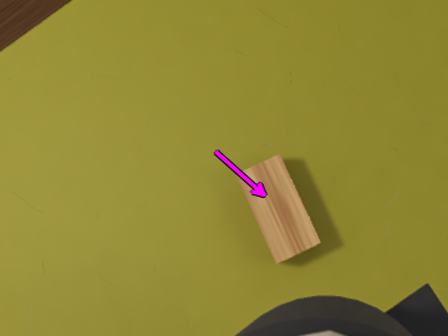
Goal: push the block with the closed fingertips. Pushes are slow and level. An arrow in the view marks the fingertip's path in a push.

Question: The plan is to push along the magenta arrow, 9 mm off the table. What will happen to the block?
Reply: It slides along with almost no turn.
